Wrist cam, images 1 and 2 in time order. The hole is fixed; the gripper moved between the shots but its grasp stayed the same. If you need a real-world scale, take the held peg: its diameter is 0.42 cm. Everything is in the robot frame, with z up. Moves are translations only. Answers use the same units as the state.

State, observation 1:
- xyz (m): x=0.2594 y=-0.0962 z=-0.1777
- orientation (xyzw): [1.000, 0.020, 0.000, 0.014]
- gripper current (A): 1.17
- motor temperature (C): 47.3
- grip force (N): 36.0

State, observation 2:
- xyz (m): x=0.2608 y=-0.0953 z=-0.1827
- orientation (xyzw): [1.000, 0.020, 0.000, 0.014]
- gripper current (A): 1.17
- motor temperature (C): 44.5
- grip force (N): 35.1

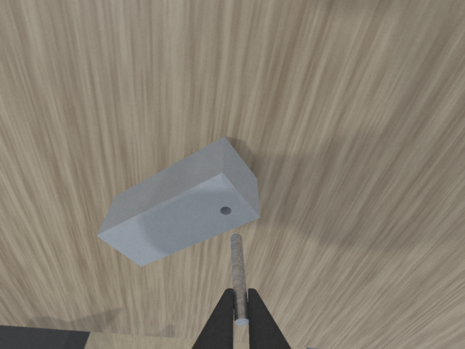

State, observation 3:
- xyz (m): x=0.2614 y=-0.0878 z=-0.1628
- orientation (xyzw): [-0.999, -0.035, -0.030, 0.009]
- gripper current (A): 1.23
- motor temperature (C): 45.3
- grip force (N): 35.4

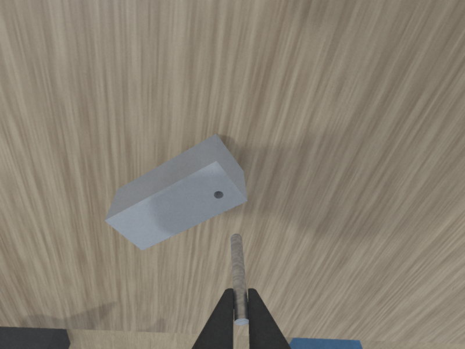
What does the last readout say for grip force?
35.4 N
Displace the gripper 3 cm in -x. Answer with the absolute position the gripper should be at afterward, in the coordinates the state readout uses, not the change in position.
x=0.2314 y=-0.0878 z=-0.1628
